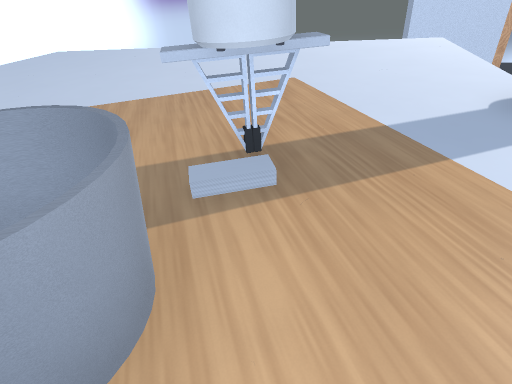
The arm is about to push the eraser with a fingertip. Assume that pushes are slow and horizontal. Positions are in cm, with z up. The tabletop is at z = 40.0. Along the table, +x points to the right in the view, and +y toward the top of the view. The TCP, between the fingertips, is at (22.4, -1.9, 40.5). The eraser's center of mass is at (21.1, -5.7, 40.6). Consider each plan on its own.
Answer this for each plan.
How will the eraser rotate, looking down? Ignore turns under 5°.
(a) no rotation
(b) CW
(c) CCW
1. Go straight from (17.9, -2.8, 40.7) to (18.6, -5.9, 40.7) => c
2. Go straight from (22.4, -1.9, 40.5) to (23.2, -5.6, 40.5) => b
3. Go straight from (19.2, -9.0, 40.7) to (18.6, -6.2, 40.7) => b
